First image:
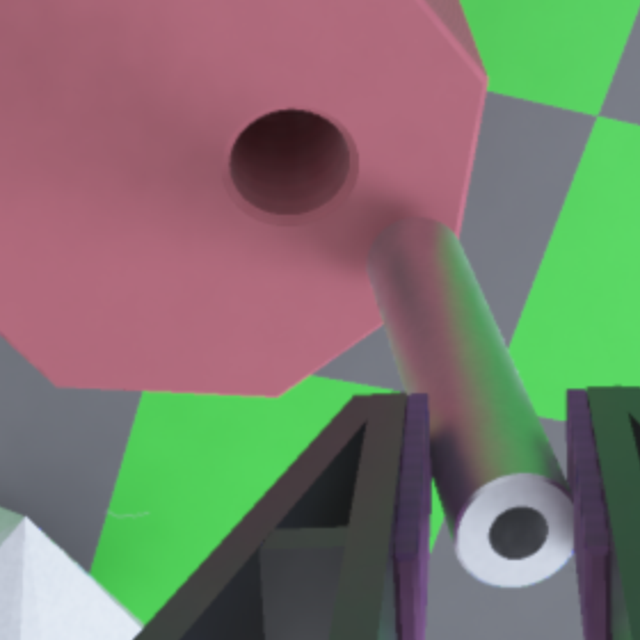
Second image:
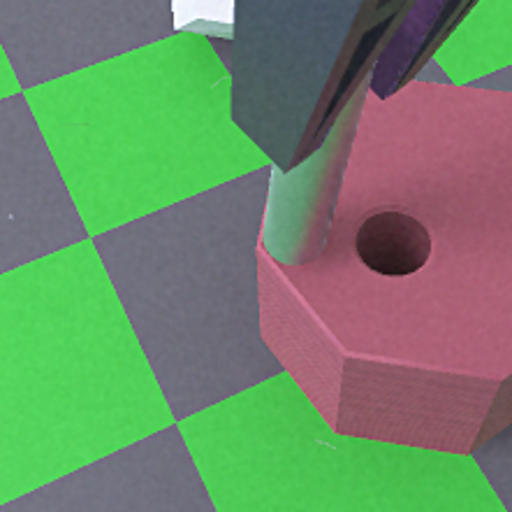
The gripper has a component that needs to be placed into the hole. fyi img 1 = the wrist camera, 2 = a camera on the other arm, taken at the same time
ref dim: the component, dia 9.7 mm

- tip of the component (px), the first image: (415, 262)
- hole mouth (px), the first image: (290, 166)
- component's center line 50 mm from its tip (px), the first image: (513, 521)
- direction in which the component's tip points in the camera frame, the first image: [-0.19, -0.34, 0.92]
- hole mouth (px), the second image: (393, 240)
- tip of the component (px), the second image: (294, 236)
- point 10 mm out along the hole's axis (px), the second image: (400, 203)
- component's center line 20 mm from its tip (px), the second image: (307, 171)
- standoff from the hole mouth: 2.9 mm
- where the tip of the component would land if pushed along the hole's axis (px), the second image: (294, 246)
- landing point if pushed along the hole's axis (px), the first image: (411, 247)
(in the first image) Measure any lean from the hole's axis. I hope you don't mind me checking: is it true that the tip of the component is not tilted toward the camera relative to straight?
Yes
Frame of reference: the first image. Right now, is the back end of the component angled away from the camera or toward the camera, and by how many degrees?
Toward the camera, 8 degrees
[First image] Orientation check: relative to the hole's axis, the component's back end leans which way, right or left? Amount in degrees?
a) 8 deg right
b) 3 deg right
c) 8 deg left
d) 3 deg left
b
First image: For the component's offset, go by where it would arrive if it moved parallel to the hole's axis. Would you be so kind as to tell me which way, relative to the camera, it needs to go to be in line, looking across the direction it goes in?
Toward the camera
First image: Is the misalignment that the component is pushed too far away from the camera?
Yes
